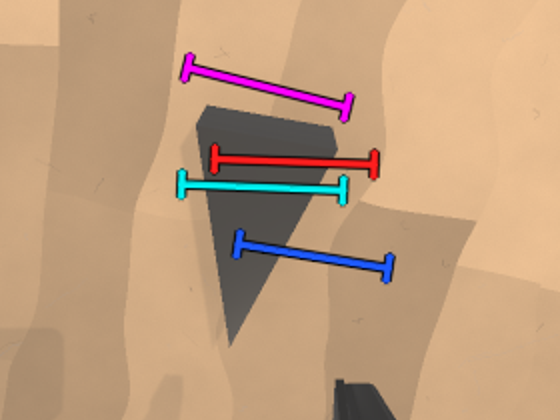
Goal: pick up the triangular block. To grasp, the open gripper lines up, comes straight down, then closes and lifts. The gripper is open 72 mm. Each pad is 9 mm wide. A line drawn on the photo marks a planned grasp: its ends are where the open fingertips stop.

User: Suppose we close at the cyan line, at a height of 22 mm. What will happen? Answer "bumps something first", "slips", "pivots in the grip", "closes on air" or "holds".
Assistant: holds
